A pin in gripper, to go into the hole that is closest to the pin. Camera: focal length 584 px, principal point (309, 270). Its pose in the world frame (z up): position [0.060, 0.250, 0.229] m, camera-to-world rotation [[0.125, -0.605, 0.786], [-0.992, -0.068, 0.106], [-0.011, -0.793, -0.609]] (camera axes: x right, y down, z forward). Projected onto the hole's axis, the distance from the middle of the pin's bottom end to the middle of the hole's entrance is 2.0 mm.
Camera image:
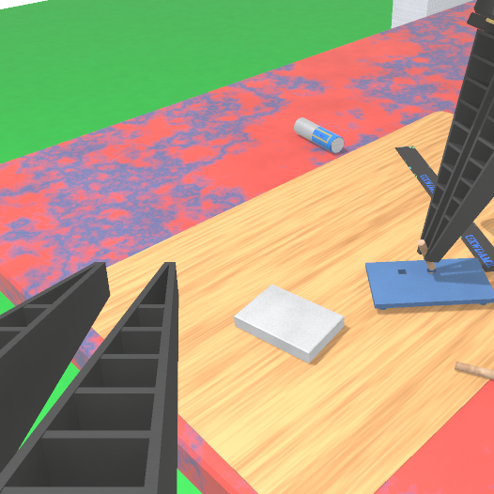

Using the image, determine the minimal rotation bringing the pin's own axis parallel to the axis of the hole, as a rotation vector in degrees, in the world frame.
[20, 21, 0]

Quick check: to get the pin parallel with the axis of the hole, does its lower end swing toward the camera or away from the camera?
toward

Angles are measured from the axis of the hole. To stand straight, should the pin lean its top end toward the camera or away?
away

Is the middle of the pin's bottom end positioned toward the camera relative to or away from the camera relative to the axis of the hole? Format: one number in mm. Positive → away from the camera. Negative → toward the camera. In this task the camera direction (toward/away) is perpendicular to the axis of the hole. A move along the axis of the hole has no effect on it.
+0.3

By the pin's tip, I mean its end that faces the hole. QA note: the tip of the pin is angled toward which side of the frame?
Right

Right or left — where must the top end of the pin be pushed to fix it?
It must be pushed to the right.

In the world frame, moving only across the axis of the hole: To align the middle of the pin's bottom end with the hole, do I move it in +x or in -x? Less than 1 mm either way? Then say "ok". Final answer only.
ok

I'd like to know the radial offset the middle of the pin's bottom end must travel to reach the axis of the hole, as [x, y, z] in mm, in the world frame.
[-0.3, 0.1, 0.0]

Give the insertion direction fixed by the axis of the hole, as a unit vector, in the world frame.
[0.00, 0.00, -1.00]
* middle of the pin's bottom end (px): (432, 267)
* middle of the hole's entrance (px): (431, 270)
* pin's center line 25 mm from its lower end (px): (421, 244)
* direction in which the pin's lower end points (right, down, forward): [0.39, 0.51, 0.77]
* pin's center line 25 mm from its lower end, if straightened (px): (437, 231)
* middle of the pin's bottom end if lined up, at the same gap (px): (431, 267)
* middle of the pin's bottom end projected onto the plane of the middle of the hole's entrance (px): (431, 270)
